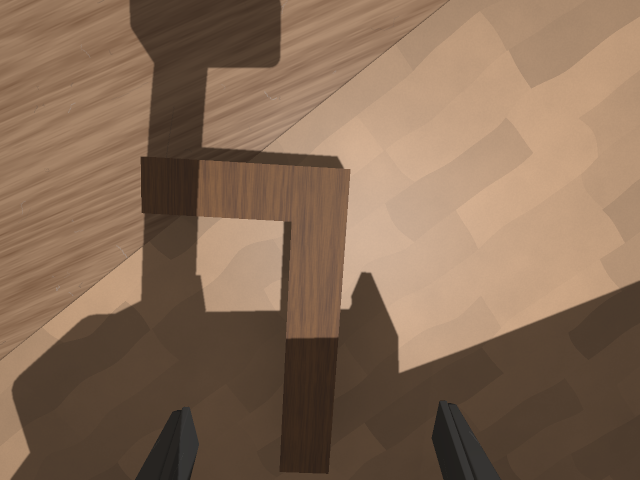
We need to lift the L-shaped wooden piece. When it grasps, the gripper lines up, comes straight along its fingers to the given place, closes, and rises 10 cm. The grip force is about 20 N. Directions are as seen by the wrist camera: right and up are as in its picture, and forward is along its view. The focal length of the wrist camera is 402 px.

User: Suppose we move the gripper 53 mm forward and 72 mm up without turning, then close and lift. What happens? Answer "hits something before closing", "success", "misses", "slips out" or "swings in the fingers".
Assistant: hits something before closing

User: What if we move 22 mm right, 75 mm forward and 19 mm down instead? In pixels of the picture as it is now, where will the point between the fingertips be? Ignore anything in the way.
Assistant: (365, 389)

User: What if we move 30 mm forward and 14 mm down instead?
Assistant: (316, 423)
